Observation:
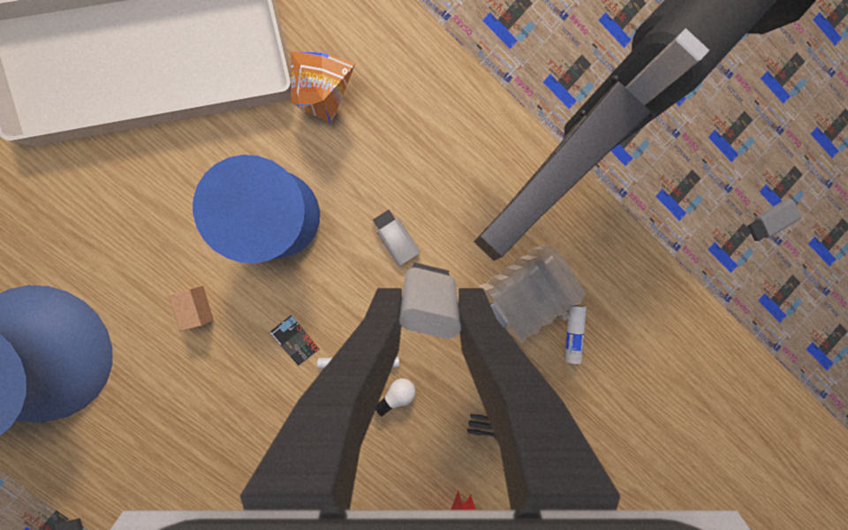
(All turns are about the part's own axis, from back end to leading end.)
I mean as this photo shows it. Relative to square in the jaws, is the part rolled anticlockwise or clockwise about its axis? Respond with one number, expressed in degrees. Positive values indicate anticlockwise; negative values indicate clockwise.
-15
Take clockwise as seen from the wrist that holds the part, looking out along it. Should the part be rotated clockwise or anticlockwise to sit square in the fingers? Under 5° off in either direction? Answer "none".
Anticlockwise
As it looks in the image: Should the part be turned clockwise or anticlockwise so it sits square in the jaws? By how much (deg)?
Anticlockwise, 15°
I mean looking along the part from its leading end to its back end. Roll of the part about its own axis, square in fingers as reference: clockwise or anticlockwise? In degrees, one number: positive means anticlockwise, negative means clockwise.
15
